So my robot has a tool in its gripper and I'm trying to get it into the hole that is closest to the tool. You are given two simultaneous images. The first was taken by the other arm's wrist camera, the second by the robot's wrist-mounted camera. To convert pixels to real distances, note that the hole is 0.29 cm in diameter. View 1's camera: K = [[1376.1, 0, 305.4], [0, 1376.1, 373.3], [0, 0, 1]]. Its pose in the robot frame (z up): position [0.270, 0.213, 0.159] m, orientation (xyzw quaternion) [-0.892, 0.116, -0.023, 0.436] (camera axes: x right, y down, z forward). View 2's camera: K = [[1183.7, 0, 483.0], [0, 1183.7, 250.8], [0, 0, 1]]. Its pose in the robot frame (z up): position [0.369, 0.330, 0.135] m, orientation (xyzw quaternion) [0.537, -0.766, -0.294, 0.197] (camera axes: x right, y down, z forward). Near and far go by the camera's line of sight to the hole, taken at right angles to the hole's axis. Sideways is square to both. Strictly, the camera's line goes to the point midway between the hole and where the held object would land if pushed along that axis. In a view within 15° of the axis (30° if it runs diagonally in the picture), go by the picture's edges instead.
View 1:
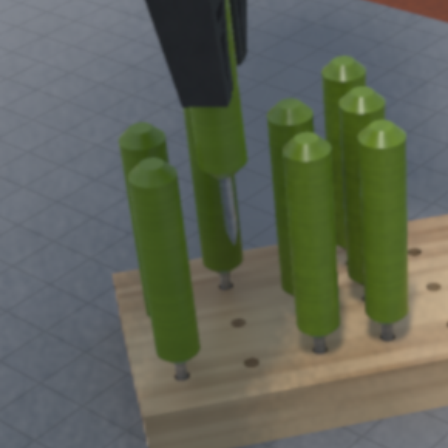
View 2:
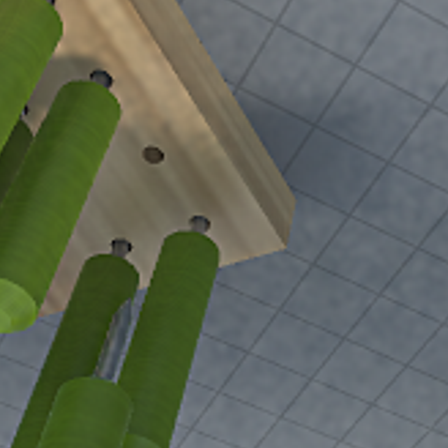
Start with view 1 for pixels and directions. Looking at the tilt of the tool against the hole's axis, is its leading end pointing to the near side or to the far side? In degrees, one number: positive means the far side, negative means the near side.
-0.3
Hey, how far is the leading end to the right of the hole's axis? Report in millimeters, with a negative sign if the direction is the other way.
-0.8
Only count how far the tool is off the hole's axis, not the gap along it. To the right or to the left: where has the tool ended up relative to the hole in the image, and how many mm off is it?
To the left, 0.8 mm
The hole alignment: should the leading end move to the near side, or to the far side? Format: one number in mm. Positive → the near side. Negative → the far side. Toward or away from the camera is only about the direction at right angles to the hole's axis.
-3.2
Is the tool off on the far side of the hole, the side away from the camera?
No
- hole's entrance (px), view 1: (251, 362)
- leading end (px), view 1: (234, 244)
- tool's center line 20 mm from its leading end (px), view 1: (219, 135)
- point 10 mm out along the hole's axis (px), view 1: (246, 317)
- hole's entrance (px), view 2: (152, 155)
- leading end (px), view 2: (129, 298)
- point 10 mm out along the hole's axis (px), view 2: (135, 203)
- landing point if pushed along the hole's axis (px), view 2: (178, 155)
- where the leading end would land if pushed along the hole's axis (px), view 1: (248, 374)
